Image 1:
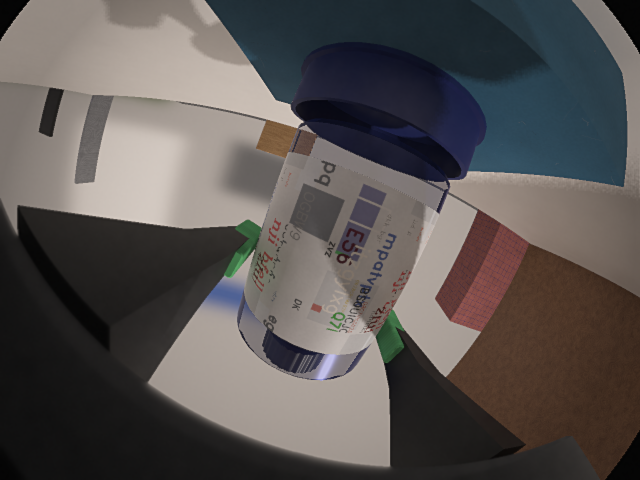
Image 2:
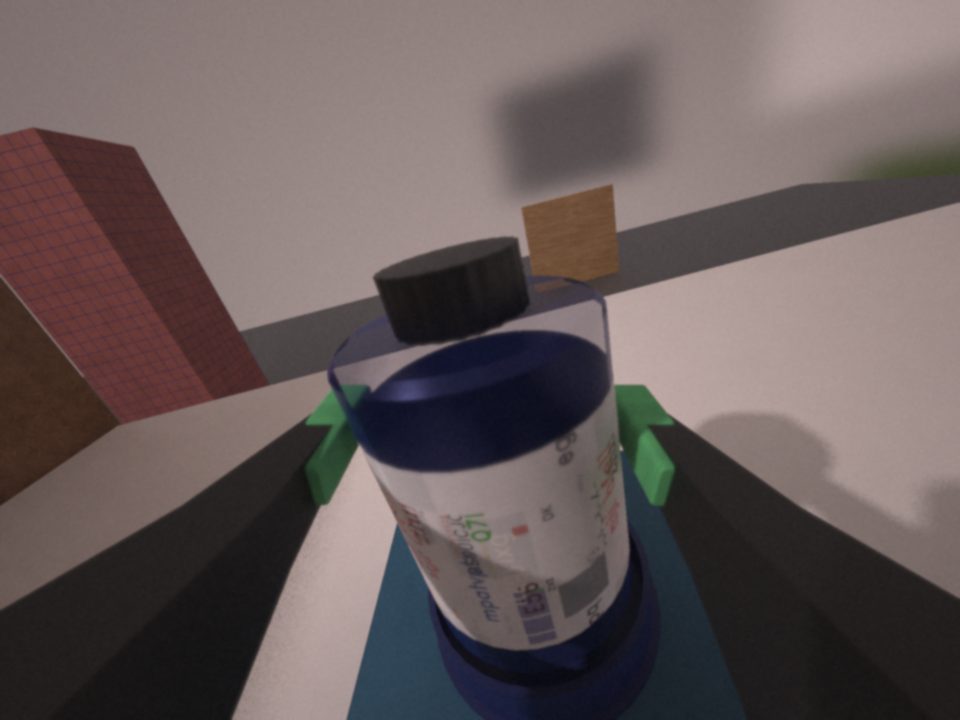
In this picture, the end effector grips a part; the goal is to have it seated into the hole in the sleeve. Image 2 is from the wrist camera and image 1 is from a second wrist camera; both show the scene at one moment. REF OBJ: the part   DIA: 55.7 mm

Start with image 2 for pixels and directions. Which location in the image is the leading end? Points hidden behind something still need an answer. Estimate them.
(530, 561)

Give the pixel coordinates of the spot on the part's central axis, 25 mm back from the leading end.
(513, 501)

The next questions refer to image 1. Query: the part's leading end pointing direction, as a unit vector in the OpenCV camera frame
[0.35, -0.90, -0.26]

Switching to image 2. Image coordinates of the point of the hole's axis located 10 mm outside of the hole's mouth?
(526, 538)

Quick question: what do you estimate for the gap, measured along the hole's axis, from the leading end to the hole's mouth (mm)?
4.3 mm

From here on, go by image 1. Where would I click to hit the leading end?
(376, 151)

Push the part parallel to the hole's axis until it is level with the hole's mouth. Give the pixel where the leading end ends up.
(380, 141)

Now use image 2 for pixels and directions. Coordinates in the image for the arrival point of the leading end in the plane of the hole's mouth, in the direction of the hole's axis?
(533, 571)

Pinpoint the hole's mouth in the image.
(532, 560)

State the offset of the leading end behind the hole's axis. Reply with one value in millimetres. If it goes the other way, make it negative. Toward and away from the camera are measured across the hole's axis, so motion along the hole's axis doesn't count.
-3.5

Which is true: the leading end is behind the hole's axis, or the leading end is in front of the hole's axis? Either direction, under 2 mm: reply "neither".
In front

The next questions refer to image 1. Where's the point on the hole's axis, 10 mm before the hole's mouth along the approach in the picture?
(368, 166)

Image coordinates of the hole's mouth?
(377, 142)

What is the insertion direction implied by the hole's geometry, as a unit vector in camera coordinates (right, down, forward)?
[0.35, -0.90, -0.27]

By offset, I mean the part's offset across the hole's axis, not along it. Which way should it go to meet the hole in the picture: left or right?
Left

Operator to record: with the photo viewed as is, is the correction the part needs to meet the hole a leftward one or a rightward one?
Leftward
